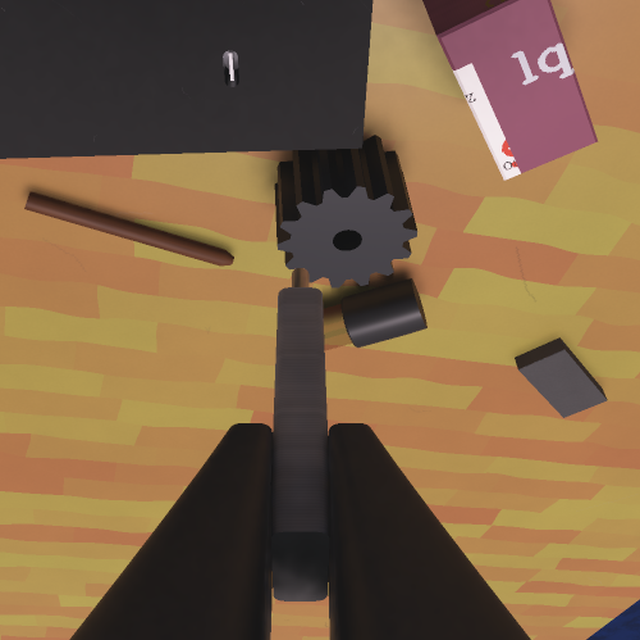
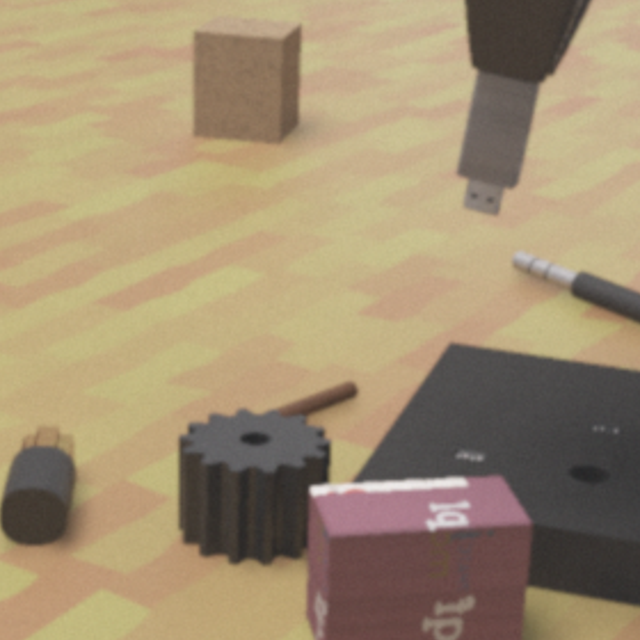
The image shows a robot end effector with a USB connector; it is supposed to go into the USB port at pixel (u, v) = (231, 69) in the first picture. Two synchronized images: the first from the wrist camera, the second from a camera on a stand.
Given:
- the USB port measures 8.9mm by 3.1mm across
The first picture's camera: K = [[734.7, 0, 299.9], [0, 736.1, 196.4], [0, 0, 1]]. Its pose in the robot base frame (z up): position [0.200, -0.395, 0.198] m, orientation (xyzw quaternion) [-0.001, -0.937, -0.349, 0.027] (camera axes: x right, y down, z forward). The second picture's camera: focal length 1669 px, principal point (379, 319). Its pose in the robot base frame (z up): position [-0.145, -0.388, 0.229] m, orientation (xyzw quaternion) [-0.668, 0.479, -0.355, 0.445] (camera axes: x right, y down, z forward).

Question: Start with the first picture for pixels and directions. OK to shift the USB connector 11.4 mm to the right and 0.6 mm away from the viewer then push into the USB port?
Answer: No. That move goes the wrong way. Swing the USB connector's tail end 3° to the right and 7° away from the viewer, pivoting on its leading end. Move the USB connector 11.4 mm to the left and 0.6 mm away from the viewer. Then guide it straight in.
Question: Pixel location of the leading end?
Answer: (300, 288)
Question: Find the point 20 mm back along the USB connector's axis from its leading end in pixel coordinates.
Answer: (300, 393)
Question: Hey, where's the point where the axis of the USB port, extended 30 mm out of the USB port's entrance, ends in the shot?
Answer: (228, 155)
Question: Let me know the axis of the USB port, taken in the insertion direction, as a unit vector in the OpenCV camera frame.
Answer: [-0.05, -0.65, 0.75]
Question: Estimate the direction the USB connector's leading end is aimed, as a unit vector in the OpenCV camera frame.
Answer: [0.00, -0.55, 0.83]
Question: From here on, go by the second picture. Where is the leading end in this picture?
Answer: (480, 211)
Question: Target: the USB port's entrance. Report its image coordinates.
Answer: (470, 454)
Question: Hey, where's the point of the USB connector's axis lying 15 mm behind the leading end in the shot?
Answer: (494, 144)
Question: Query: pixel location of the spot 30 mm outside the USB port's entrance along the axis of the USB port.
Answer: (479, 336)
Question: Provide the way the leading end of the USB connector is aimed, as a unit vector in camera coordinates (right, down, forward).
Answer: [-0.18, 0.93, 0.33]
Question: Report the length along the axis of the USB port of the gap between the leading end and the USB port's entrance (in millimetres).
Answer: 63.3 mm
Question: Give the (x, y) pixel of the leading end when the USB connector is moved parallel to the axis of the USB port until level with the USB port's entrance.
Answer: (461, 474)
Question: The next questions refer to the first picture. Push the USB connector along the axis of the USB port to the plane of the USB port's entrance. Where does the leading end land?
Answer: (284, 66)
